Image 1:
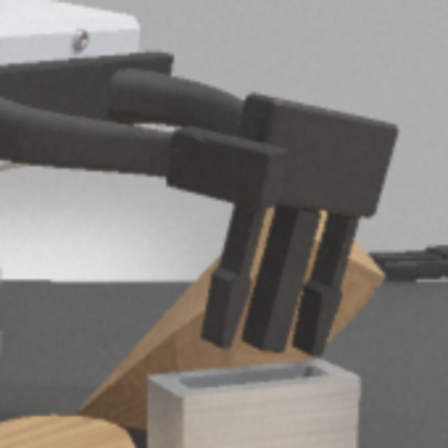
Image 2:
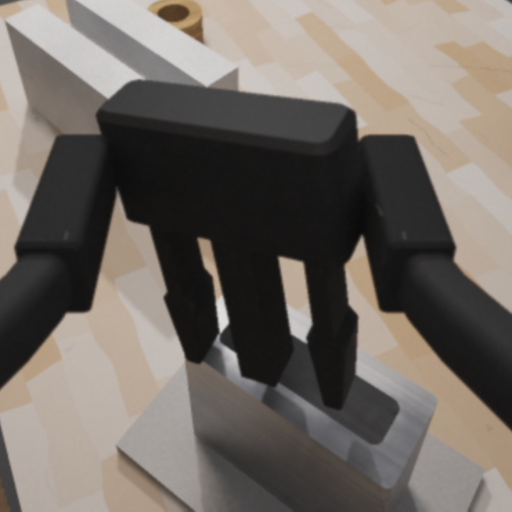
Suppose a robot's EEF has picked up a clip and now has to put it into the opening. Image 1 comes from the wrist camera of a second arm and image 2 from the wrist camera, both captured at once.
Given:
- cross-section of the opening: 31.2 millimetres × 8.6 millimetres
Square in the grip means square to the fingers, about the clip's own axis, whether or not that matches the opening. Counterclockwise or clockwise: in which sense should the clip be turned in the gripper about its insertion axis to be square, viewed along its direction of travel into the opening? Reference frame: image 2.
Counterclockwise
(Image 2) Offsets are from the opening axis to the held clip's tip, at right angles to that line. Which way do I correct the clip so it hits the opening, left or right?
right
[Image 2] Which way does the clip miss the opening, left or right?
left
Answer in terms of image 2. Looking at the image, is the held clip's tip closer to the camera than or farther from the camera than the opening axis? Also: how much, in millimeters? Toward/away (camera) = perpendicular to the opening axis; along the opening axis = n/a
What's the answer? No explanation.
closer, 2.2 mm
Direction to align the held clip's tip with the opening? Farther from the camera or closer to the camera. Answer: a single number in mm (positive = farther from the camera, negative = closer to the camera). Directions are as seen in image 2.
2.2
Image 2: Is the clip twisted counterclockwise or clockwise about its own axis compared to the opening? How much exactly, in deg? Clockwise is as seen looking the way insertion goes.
counterclockwise, 11°
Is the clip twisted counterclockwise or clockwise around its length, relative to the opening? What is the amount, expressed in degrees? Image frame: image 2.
counterclockwise, 11°
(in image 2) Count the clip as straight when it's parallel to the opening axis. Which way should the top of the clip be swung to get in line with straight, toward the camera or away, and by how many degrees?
Toward the camera, 9°
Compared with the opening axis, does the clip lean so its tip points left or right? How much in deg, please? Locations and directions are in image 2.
right, 9°
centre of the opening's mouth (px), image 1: [253, 376]
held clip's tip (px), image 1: [261, 347]
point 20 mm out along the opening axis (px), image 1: [256, 278]
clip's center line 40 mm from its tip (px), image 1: [313, 153]
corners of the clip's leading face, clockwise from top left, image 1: [199, 337], [300, 346], [322, 357], [220, 348]
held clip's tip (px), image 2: [268, 365]
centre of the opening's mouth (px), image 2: [305, 370]
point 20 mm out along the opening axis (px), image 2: [311, 302]
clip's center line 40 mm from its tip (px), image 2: [228, 163]
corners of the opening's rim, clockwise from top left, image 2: [244, 303], [403, 404], [377, 449], [214, 339]
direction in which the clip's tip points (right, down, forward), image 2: [0.15, 0.85, 0.50]
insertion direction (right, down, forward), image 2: [0.02, 0.76, 0.65]
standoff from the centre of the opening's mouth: 4.6 mm
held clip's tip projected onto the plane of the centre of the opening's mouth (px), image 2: [267, 379]
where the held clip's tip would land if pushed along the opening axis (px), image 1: [261, 369]
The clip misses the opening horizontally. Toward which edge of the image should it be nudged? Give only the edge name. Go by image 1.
left
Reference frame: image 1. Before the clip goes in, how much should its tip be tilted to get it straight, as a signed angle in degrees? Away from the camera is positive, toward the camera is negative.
+2°
